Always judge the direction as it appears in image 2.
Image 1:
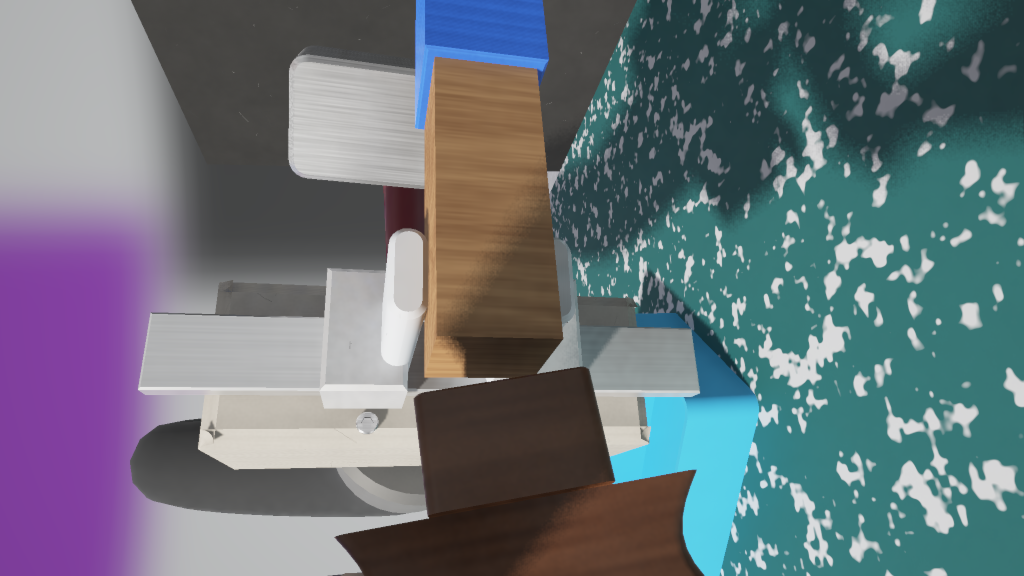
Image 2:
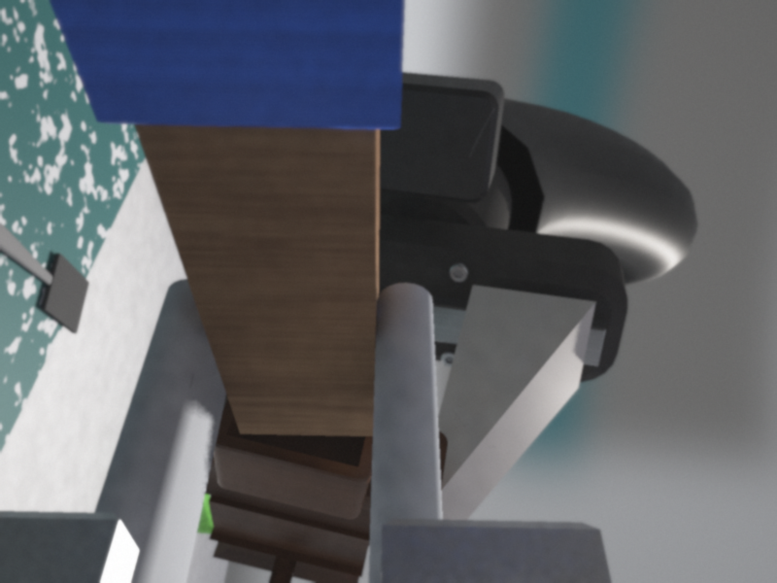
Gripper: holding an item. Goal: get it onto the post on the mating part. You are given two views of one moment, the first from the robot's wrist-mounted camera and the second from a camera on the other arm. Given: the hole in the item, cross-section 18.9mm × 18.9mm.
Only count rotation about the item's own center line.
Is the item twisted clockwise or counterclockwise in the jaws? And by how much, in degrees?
counterclockwise, 2°
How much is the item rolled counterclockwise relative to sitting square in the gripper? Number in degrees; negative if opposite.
+2
